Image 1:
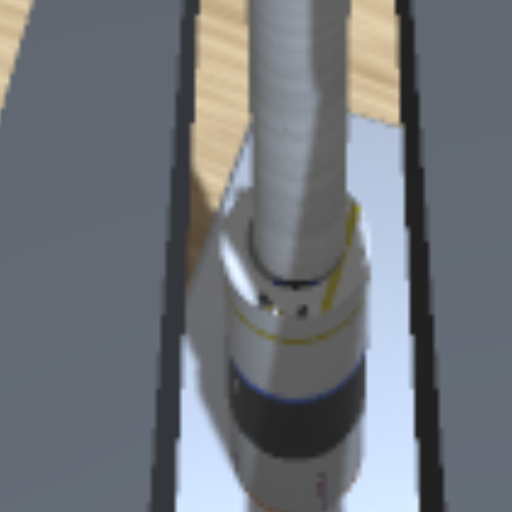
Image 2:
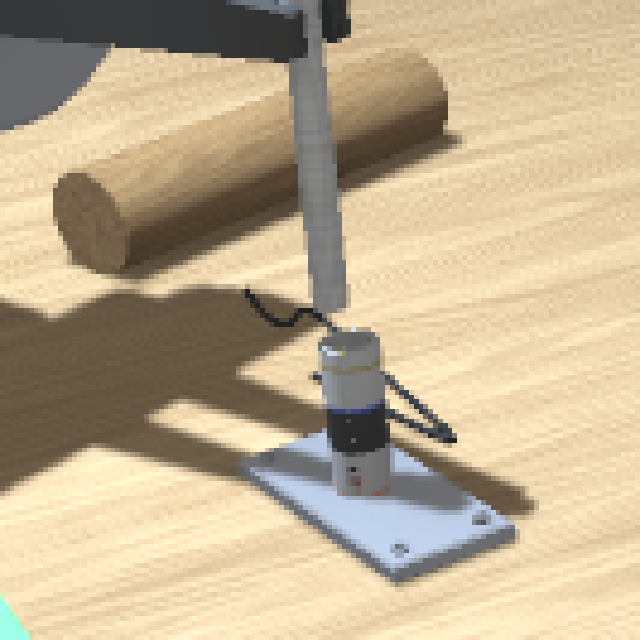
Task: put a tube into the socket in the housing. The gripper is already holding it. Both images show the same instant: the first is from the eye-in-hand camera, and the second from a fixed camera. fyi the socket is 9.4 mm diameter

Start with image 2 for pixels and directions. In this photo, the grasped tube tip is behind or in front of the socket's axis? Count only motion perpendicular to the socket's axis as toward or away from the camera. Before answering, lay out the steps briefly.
Image 2: tip at (331, 305), socket at (349, 340)
Image 1: tip at (299, 235), socket at (296, 239)
Let g be the gap along the axis, d the offset away from image 2's camera, and s the offset to the right in image 2
s ≈ -3.2 mm
In image 2 it looks 8.2 mm out along the axis: 0.91 g + 0.41 d = 8.2
In image 1 it looks 0.3 mm out along the axis: 0.51 g - 0.6 d + 0.62 s = 0.3
Solving: g = 7.8 mm, d = 2.8 mm
So: behind
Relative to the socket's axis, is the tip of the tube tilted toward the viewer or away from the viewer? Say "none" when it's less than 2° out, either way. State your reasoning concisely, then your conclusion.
If it were straight, the tube would be seen about 66° from end-on
It's seen about 66° from end-on
Its back end leans 66 - 66 = 0°
So: none
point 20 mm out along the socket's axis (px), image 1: (296, 109)
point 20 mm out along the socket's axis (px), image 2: (340, 260)
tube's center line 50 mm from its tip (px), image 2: (309, 98)
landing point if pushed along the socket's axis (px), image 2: (334, 336)
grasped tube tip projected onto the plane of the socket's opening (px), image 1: (299, 283)
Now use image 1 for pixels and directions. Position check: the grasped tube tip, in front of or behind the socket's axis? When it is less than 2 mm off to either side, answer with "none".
in front
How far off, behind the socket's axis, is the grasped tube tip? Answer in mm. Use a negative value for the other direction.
-4.2
